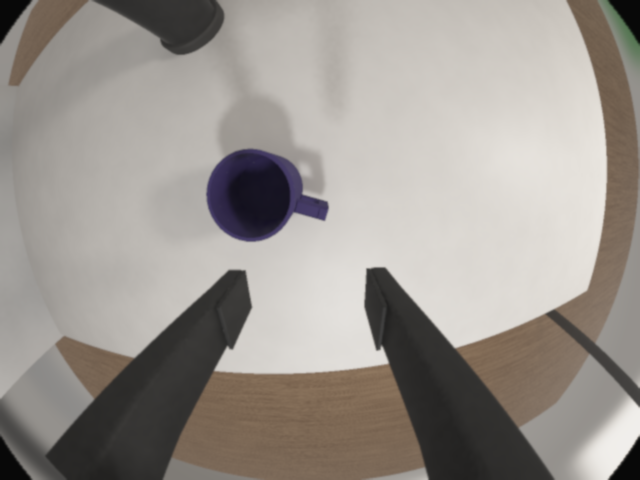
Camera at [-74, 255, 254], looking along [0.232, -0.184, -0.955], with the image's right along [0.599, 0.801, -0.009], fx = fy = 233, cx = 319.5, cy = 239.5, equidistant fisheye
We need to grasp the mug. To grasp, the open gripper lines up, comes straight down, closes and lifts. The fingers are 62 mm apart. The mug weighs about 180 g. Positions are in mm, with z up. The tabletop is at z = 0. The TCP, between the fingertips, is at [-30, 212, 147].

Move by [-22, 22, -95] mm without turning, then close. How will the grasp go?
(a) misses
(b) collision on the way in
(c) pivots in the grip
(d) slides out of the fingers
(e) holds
e
